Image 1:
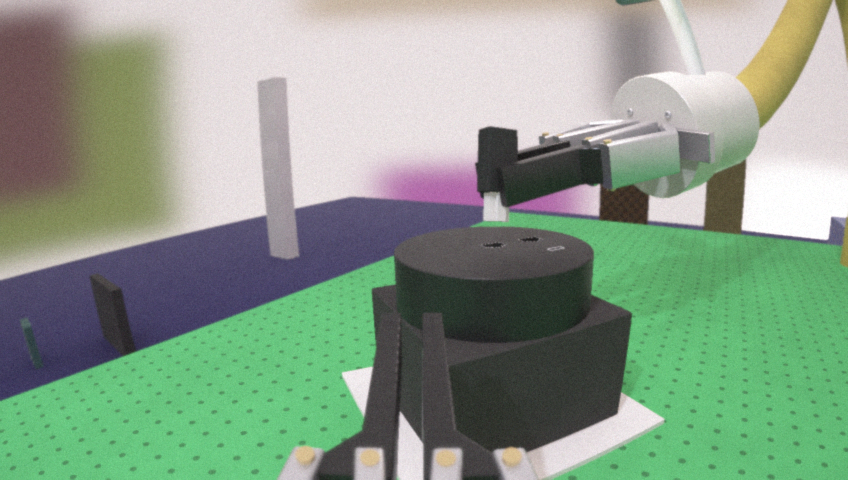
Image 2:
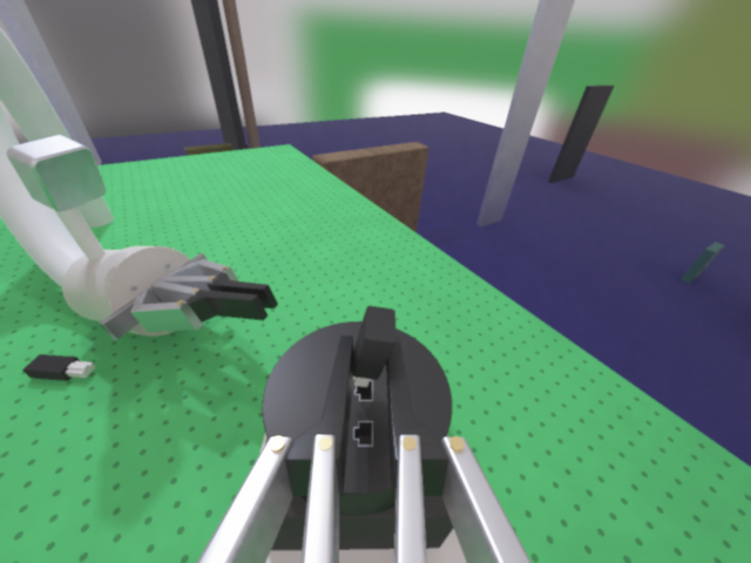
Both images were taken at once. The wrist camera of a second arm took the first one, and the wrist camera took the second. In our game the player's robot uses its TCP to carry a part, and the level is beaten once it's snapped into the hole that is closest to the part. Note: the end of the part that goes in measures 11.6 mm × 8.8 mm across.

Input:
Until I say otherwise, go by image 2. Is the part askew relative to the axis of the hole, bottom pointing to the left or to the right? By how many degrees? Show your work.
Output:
Bottom at (361, 376)
30 mm back along its center line: (372, 346)
If it were straight, that would be at (362, 338)
The difference has a component of 10.1 px to the right
At about 2.11 px/mm, that's 10.1 / 2.11 = 4.8 mm
Its back end leans asin(4.8 / 30) = 9° that way, so its bottom points to the left
Final answer: 9° left
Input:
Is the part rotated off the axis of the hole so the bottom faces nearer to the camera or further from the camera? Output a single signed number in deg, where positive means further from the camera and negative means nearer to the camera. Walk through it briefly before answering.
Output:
If it were straight, the part would be seen about 35° from end-on
It's seen about 28° from end-on
Its back end leans 35 - 28 = 7° nearer to the camera, so its bottom points further from the camera
Final answer: 7
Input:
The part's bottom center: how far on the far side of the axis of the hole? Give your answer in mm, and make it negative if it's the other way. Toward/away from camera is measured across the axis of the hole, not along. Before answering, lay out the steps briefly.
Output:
Image 2: bottom at (361, 376), hole at (365, 390)
Image 1: bottom at (496, 221), hole at (493, 245)
Let g be the gap along the axis, d the offset away from image 2's camera, and s the offset to the right in image 2
s ≈ -3.0 mm
In image 2 it looks 7.1 mm out along the axis: 0.54 g + 0.84 d + 0.01 s = 7.1
In image 1 it looks 12.3 mm out along the axis: 0.97 g - 0.12 d + 0.22 s = 12.3
Solving: g = 13.3 mm, d = -0.1 mm
Final answer: -0.1
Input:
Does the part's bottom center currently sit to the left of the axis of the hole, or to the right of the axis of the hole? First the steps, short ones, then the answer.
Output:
Bottom at (361, 376), hole at (365, 390)
Gap along the axis ≈ 13.3 mm
Pushed straight in, it lands at (360, 390)
Its miss has a component of 5.3 px to the left
Scale that way ≈ 1.77 px/mm
Offset = 5.3 / 1.77 = 3.0 mm
Final answer: Left
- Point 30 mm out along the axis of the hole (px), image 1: (492, 189)
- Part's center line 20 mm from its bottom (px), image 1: (497, 183)
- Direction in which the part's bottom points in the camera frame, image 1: [-0.03, 1.00, 0.02]
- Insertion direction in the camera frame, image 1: [0.04, 0.98, 0.22]
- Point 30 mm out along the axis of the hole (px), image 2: (367, 356)
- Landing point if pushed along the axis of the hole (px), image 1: (496, 246)
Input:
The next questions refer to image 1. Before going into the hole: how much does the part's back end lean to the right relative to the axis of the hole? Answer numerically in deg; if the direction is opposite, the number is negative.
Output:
2
